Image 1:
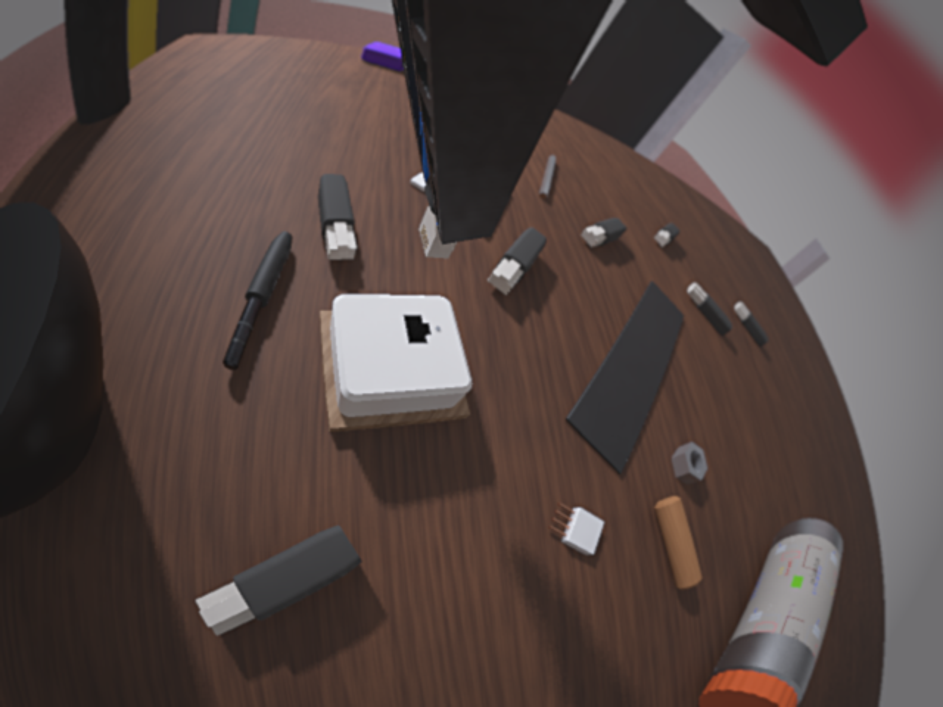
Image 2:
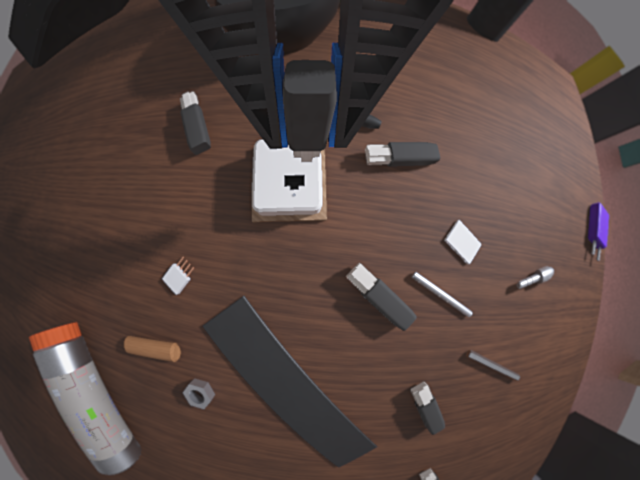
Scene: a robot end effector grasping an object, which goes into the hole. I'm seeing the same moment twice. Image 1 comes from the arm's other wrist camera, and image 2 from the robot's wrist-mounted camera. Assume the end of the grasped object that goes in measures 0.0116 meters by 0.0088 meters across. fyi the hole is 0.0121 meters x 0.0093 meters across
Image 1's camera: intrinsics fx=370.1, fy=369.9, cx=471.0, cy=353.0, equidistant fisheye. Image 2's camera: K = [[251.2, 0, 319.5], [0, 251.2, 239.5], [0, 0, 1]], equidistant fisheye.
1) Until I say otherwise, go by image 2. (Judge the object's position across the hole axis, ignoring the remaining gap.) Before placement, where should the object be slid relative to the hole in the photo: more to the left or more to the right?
It should be slid more to the left.
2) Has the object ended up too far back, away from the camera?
Yes
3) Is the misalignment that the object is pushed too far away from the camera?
Yes
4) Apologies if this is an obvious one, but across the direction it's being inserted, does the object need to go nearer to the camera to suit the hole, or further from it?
nearer
